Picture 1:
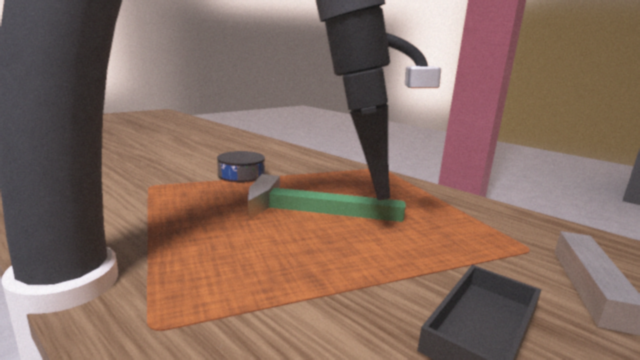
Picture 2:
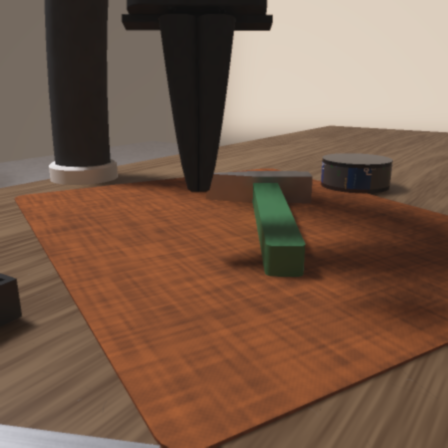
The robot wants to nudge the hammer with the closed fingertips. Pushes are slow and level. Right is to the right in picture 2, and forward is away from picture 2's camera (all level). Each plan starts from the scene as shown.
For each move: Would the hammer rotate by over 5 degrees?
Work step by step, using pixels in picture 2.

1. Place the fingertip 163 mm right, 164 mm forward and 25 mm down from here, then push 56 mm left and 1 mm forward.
Center of mass: (268, 189)
Path: (357, 179) to (306, 179)
The line of the push goes through the center of mass.
That leaves almost no lever to turn it.
Answer: No.

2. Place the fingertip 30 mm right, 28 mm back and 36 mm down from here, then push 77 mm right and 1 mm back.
Center of mass: (268, 189)
Path: (241, 252) to (353, 252)
Looking along the push, its line passes 193 mm right of the center of mass.
Pushing on the right turns it counterclockwise.
Answer: Yes.

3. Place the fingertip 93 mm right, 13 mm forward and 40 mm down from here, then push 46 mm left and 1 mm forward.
Center of mass: (268, 189)
Path: (320, 238) to (260, 238)
Looking along the push, its line passes 152 mm left of the center of mass.
Pushing on the left turns it clockwise.
Answer: Yes.

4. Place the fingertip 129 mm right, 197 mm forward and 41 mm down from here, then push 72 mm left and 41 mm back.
Center of mass: (268, 189)
Path: (319, 186) to (260, 195)
Looking along the push, its line passes 3 mm left of the center of mass.
That leaves almost no lever to turn it.
Answer: No.

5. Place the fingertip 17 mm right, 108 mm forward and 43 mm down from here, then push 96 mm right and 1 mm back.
Center of mass: (268, 189)
Path: (223, 209) to (322, 210)
Looking along the push, its line passes 58 mm right of the center of mass.
Pushing on the right turns it counterclockwise.
Answer: Yes.

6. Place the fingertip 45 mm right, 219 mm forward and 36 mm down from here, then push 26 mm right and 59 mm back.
Center of mass: (268, 189)
Path: (246, 179) to (273, 190)
Looking along the push, its line passes 2 mm left of the center of mass.
That leaves almost no lever to turn it.
Answer: No.
